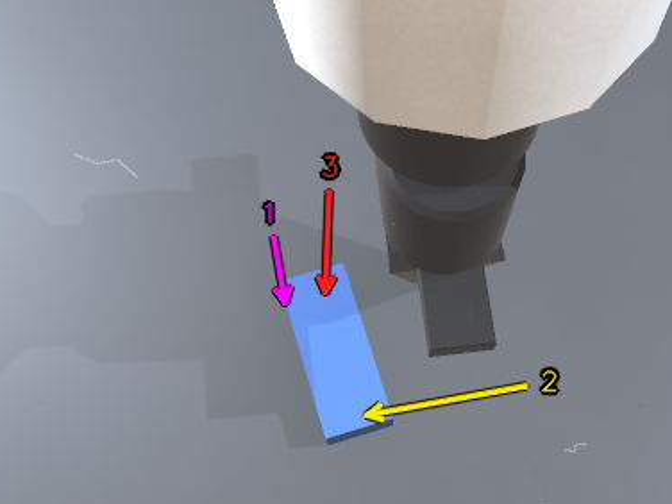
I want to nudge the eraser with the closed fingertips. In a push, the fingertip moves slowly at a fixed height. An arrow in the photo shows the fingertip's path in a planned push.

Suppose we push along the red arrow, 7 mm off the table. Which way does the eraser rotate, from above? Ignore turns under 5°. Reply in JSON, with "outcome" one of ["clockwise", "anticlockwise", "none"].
{"outcome": "none"}
